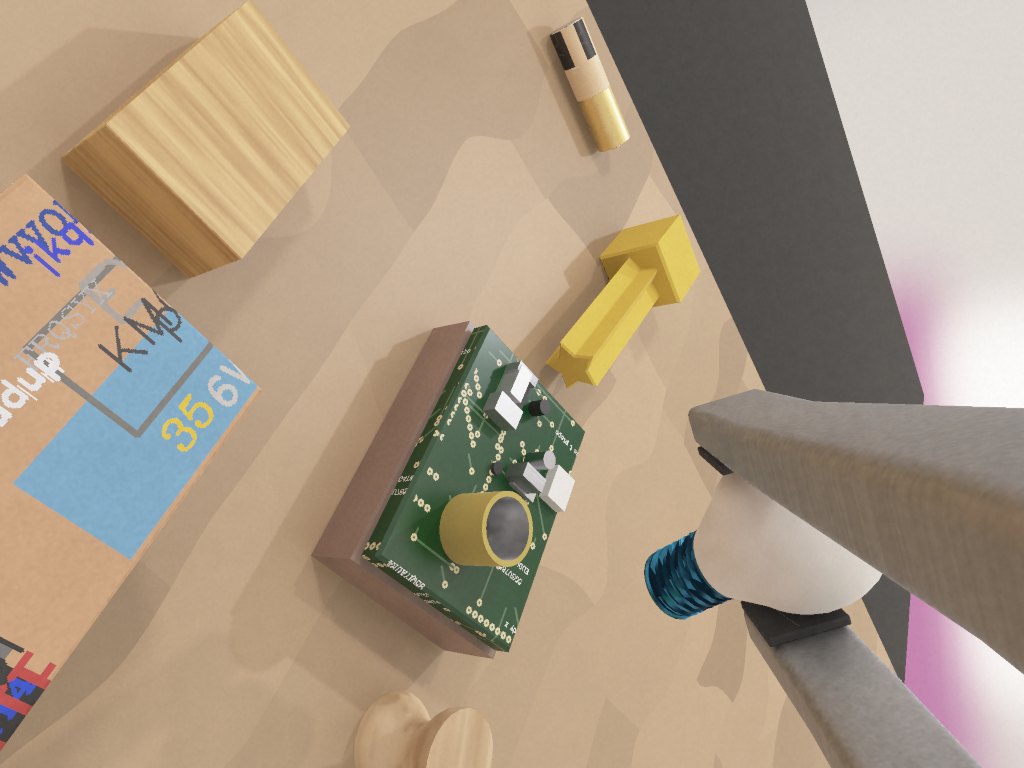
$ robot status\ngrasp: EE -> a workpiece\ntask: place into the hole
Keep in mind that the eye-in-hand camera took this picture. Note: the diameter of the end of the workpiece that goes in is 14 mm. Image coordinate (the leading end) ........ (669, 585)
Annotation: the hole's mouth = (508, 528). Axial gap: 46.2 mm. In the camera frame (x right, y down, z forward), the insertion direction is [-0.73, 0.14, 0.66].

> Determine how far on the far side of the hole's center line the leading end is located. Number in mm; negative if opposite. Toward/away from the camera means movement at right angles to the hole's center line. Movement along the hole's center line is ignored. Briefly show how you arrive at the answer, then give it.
Leading end at (669, 585), hole at (508, 528)
Gap along the axis ≈ 46.2 mm
Pushed straight in, it lands at (498, 577)
Its miss has a component of 8.9 px closer to the camera
Scale that way ≈ 2.84 px/mm
Offset = 8.9 / 2.84 = 3.1 mm
So: -3.1
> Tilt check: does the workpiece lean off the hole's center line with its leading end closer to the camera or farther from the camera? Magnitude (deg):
12° farther
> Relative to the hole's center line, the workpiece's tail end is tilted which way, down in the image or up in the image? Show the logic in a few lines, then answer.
Leading end at (669, 585)
30 mm back along its center line: (792, 527)
If it were straight, that would be at (825, 592)
The difference has a component of 64.7 px up in the image
At about 6.13 px/mm, that's 64.7 / 6.13 = 10.6 mm
Its tail end leans asin(10.6 / 30) = 21° that way, so its leading end points down in the image
So: up
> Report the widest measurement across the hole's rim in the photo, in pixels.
64
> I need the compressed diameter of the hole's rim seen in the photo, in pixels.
43
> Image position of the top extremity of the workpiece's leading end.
(659, 552)
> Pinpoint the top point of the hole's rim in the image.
(508, 496)
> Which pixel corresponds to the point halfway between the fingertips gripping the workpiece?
(756, 518)
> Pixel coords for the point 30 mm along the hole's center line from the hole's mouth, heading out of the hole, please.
(609, 526)
